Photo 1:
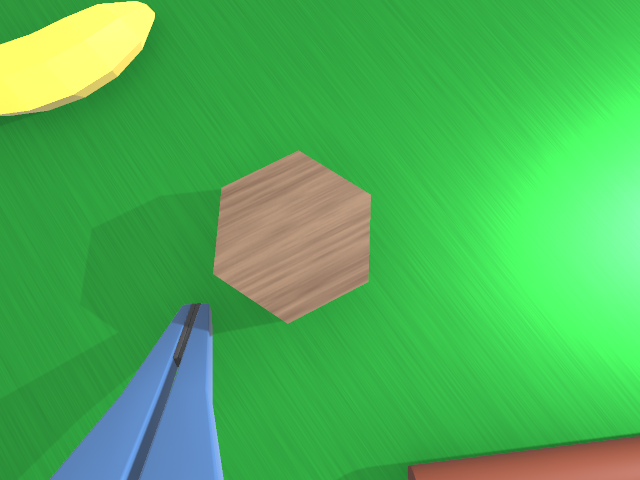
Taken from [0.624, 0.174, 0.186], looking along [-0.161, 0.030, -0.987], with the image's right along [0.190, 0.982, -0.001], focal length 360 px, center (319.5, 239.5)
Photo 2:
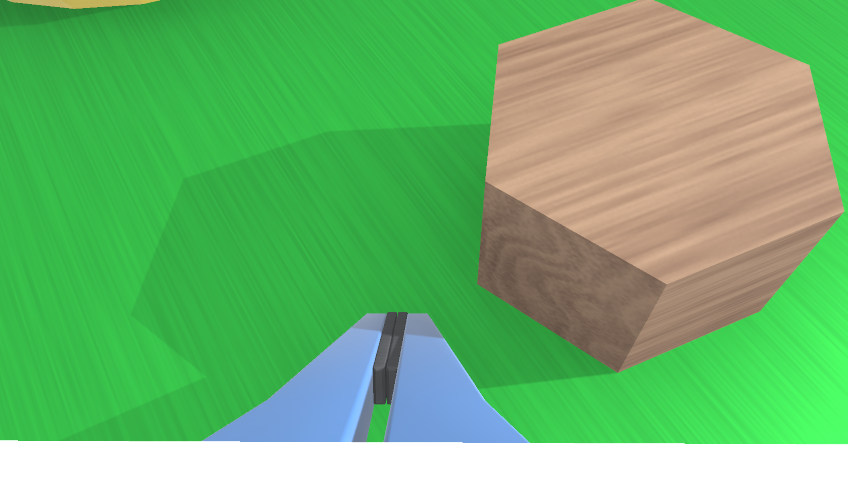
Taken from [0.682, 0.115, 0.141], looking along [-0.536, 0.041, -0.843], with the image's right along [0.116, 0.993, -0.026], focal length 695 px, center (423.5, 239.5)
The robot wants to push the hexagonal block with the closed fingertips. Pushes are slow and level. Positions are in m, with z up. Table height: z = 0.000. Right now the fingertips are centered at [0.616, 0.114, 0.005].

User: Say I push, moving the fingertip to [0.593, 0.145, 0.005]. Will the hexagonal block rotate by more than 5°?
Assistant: Yes
